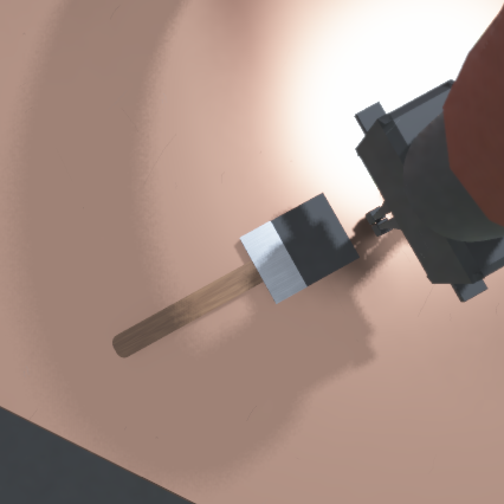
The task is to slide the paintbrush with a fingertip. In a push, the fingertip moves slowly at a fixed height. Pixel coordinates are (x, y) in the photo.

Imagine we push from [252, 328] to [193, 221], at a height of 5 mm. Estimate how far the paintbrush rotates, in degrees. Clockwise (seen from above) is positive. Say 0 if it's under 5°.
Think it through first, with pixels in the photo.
In the photo, it goes mostly up.
The center of mass is at [257, 271].
The push's line passes left of the center of mass.
Pushing up, left of the center of mass, turns it clockwise.
Answer: 46
